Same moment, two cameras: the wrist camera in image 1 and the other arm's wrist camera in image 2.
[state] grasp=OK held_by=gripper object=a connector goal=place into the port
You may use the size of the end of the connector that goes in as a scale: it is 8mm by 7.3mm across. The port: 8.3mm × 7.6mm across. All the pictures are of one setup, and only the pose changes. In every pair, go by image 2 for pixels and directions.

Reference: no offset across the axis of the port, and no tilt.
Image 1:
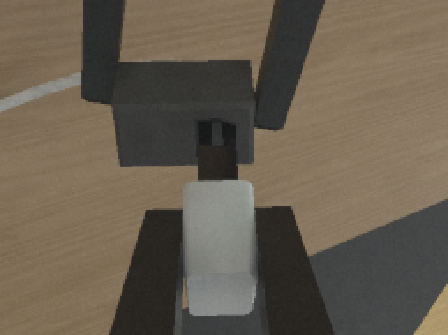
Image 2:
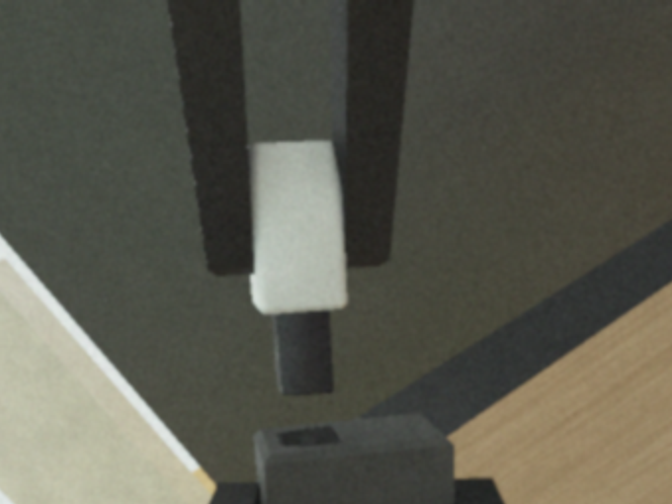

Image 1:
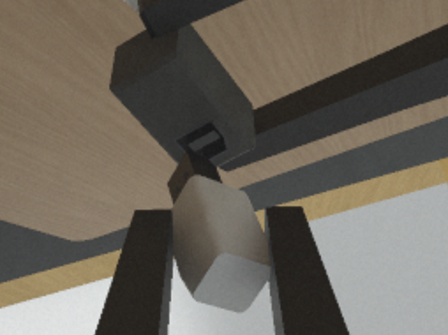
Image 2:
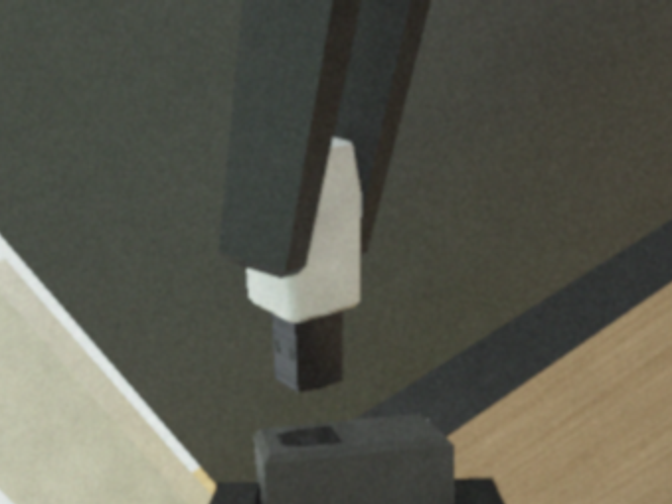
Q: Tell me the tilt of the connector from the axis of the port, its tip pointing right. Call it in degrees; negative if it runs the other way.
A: -2
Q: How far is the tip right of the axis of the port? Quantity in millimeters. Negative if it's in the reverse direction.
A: 0.4
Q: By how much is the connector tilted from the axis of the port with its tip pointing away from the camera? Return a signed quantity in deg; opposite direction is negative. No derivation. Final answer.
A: 14
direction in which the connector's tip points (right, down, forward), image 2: [-0.01, 0.85, 0.53]

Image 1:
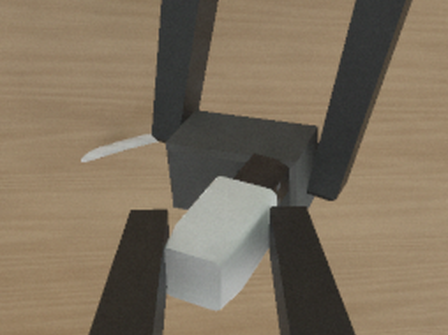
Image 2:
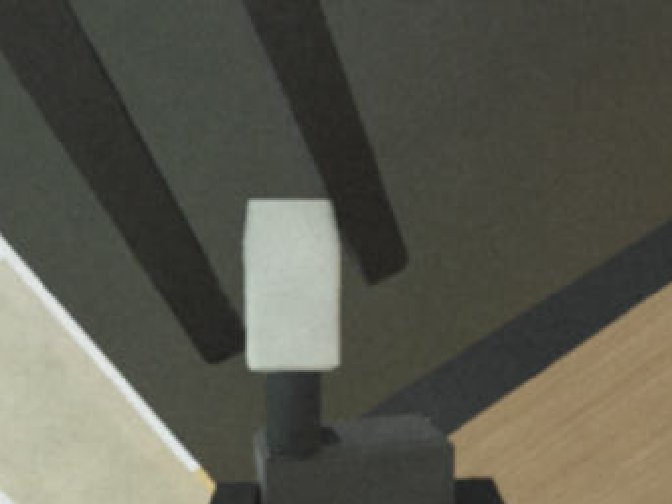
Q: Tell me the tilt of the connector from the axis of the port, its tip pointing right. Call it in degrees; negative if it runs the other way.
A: -3
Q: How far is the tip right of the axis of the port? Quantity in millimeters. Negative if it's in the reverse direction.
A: -2.2
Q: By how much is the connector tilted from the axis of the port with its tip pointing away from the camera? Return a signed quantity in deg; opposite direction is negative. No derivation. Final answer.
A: -1
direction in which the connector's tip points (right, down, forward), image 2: [-0.01, 0.95, 0.30]

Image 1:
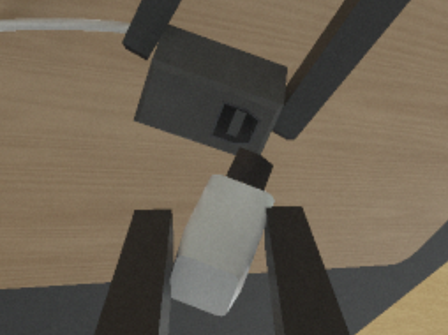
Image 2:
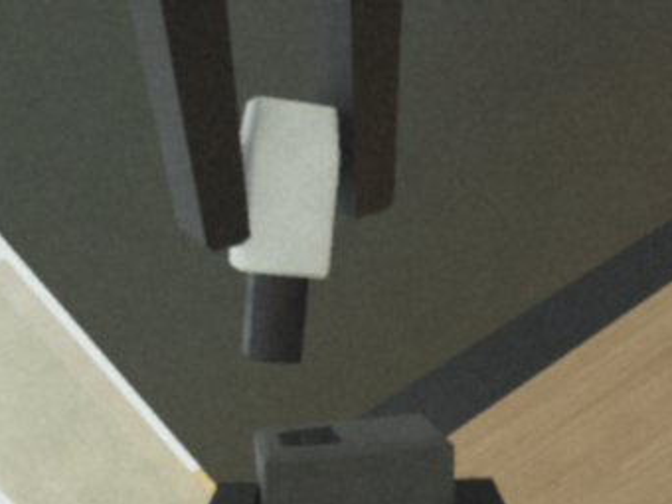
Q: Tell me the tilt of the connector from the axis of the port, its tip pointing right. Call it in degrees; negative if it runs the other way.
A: -9
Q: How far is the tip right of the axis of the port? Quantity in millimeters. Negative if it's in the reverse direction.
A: -4.5
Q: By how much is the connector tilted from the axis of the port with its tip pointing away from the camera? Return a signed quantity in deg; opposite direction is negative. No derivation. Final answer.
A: -1
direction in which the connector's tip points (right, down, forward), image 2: [-0.11, 0.95, 0.28]
